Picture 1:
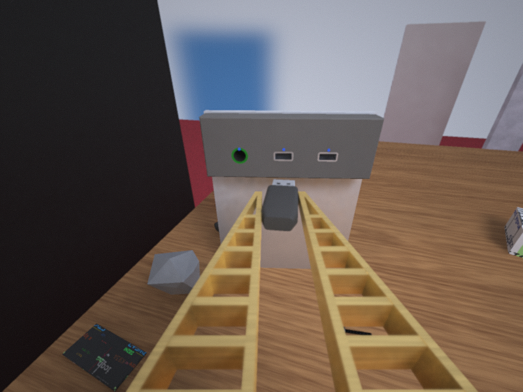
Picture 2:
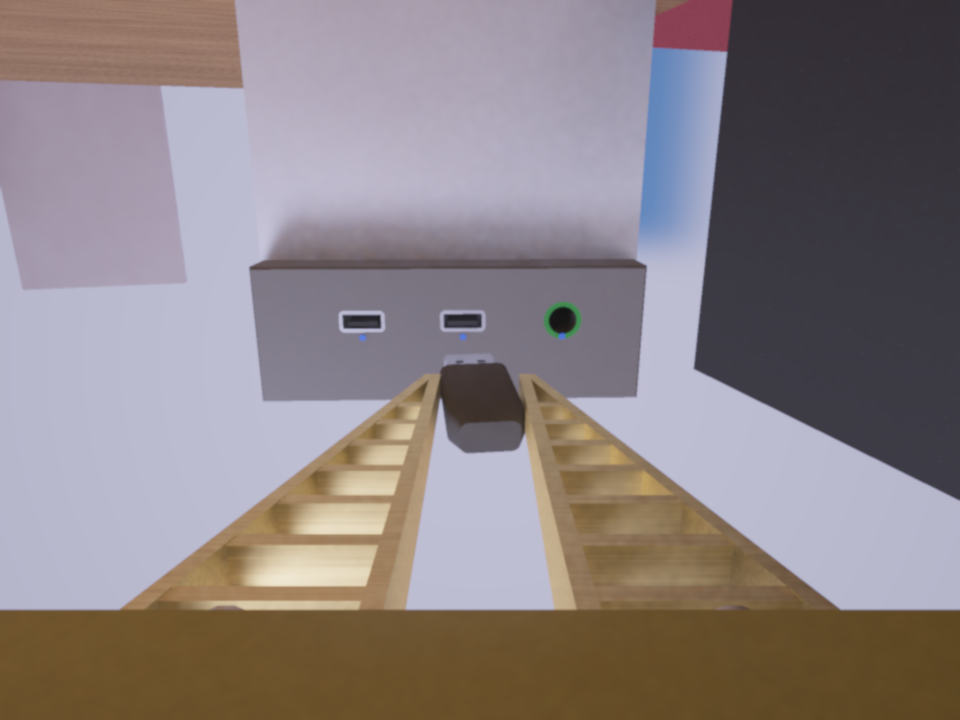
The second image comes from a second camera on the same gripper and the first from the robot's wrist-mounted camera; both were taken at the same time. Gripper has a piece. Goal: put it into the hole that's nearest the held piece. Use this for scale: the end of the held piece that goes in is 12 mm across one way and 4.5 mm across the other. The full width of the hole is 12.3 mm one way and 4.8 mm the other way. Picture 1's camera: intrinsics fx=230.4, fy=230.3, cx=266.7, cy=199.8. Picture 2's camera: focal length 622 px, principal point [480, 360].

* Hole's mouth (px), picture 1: [283, 156]
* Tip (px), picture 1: [283, 183]
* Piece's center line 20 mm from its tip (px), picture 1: [281, 199]
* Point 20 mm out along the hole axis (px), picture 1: [284, 166]
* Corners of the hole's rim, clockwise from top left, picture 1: [275, 153], [292, 153], [291, 159], [275, 159]
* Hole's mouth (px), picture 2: [462, 321]
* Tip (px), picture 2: [468, 362]
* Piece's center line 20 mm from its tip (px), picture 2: [477, 392]
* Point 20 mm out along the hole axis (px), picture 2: [463, 336]
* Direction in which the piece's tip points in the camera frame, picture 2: [-0.12, -0.33, 0.94]
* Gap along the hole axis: 45.3 mm
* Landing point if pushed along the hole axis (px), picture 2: [465, 321]
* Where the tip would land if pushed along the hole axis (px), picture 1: [282, 156]
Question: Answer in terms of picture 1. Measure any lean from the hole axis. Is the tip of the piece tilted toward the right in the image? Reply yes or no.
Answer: yes
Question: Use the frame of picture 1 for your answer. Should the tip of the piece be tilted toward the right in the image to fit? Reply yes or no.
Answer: no
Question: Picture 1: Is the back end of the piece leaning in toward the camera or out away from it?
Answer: toward
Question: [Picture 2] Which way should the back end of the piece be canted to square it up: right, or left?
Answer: It should be canted left.
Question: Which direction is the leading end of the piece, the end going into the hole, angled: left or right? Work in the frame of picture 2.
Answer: left
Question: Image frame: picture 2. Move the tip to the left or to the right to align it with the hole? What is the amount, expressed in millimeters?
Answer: 1.0 mm left
